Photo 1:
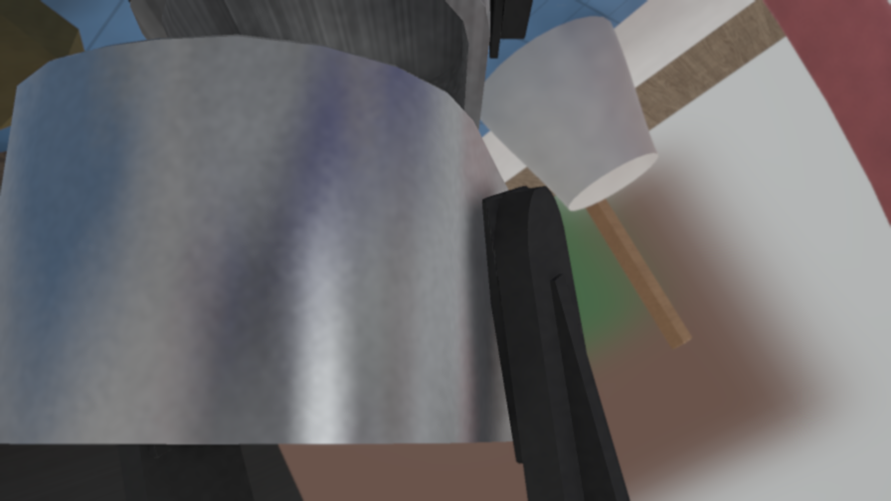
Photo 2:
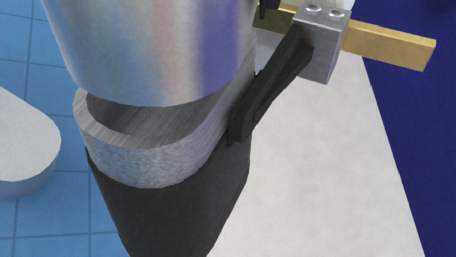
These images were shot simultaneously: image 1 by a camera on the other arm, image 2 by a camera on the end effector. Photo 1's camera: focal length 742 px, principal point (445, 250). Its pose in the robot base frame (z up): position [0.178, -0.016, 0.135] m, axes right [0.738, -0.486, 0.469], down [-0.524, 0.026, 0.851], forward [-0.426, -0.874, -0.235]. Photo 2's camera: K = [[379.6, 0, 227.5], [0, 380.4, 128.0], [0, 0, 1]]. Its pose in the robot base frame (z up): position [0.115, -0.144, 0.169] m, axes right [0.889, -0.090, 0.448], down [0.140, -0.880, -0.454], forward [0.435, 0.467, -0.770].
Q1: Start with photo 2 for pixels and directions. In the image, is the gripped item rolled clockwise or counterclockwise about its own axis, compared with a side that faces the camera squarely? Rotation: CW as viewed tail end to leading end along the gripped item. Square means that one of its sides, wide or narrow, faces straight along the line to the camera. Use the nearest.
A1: Clockwise
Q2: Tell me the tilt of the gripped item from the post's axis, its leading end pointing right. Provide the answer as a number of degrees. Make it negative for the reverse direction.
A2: 0
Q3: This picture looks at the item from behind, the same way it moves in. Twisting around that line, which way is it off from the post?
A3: Counterclockwise.
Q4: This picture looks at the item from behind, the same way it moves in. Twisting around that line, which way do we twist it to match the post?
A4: Clockwise.
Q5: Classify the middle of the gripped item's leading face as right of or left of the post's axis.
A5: Right
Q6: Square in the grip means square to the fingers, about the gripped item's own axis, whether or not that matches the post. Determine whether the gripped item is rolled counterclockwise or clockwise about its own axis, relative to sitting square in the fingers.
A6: Clockwise
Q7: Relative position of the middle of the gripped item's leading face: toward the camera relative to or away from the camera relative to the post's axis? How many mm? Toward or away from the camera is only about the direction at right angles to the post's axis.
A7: Away, 3.1 mm
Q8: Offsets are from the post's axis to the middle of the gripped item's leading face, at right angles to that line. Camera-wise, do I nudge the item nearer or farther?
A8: nearer
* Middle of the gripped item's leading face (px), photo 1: (325, 192)
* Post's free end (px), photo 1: (337, 101)
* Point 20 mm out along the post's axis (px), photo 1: (330, 276)
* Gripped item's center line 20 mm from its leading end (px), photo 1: (316, 389)
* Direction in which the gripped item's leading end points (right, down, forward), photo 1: [0.00, -0.97, 0.24]
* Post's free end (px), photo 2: (173, 63)
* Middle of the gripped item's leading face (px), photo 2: (175, 14)
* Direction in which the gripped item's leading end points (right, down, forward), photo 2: [-0.01, 0.67, 0.74]
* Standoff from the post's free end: 11.9 mm
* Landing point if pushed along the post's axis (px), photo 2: (179, 55)
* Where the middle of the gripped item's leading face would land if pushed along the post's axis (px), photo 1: (329, 87)
